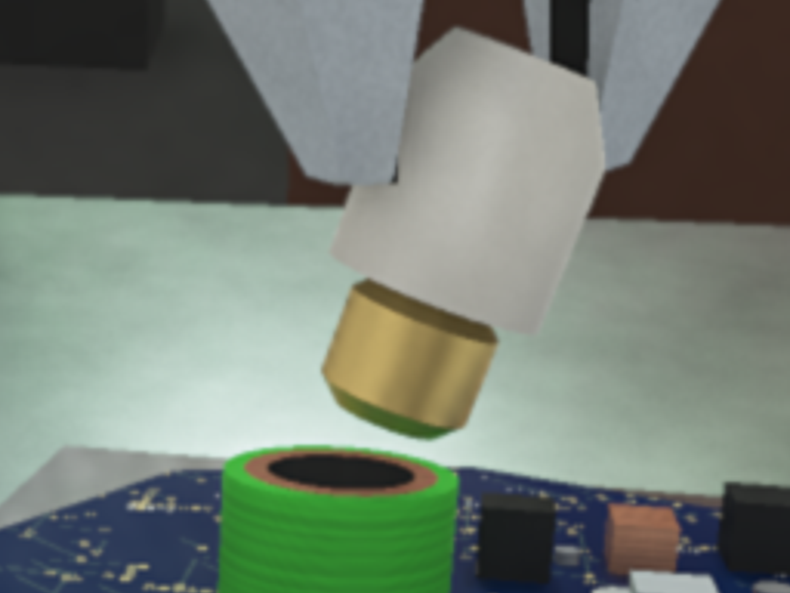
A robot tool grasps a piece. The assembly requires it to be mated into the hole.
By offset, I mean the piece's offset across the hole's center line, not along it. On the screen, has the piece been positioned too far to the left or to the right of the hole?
It has been positioned too far to the right.
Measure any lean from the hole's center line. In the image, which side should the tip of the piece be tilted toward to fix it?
Right
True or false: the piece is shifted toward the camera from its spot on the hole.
True
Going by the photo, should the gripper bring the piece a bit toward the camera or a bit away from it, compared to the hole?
A bit away from the camera, 10.8 mm.
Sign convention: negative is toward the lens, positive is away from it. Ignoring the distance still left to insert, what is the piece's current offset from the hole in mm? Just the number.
-10.8
